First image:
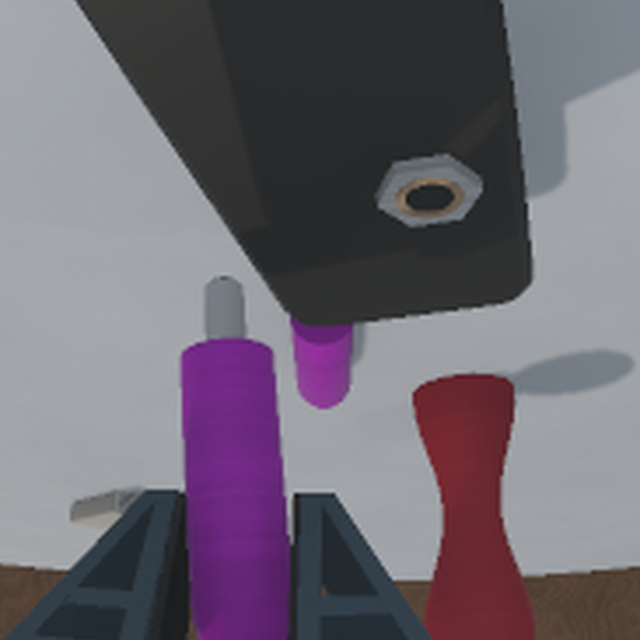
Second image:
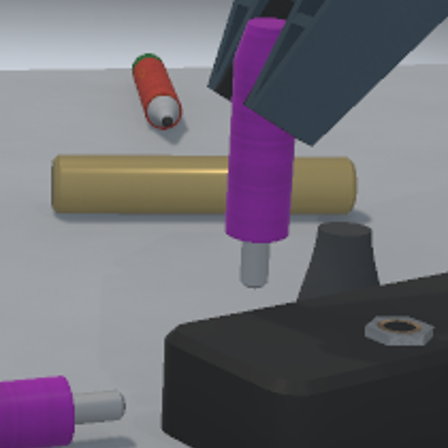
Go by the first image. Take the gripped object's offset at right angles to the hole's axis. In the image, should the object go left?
No
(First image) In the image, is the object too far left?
Yes
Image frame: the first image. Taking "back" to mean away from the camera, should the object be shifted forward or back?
forward
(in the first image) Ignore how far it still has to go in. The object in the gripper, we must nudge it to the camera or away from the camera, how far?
To the camera, 18.1 mm.
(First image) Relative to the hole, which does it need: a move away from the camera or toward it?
toward
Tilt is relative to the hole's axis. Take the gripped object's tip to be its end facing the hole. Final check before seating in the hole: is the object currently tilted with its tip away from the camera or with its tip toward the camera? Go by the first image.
It is tilted with its tip 1.8° toward the camera.
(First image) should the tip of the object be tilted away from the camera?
yes
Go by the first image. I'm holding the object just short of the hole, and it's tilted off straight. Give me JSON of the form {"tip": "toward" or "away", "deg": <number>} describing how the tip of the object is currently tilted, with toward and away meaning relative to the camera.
{"tip": "toward", "deg": 1.8}
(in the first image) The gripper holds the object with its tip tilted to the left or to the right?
The tip is tilted to the left.
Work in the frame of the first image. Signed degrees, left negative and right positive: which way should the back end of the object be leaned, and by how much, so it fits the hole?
-5.4°
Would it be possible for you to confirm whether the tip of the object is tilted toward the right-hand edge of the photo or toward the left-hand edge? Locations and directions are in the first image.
It is tilted toward the left-hand edge.
